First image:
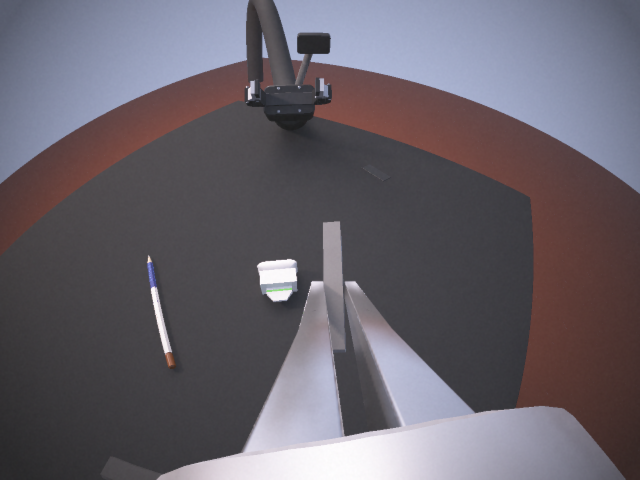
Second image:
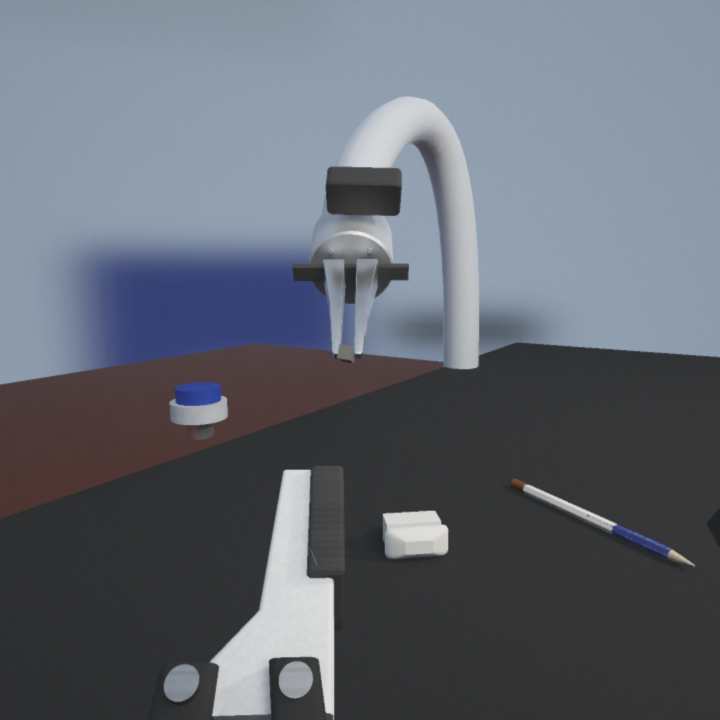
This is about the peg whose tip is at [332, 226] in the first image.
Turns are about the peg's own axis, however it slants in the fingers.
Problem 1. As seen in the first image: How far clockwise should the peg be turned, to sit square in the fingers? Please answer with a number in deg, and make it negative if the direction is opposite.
10
